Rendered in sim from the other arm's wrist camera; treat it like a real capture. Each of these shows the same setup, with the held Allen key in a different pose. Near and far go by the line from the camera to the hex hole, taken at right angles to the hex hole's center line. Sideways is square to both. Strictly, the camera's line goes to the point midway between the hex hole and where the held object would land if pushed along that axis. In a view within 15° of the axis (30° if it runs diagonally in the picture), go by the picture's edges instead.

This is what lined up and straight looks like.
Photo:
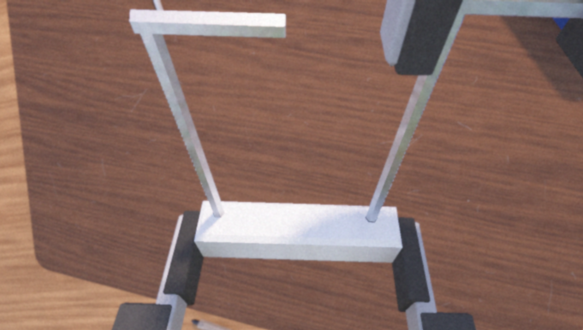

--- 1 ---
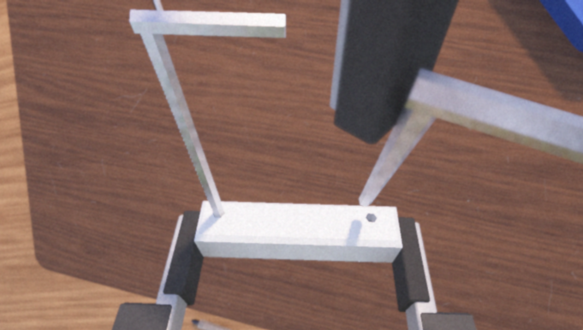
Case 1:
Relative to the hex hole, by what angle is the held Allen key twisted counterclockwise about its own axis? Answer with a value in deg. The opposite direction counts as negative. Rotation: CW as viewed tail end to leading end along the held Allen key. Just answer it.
-21

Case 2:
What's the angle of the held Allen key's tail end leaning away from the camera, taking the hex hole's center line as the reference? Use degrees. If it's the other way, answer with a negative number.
-25
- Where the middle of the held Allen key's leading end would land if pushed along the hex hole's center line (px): (359, 217)
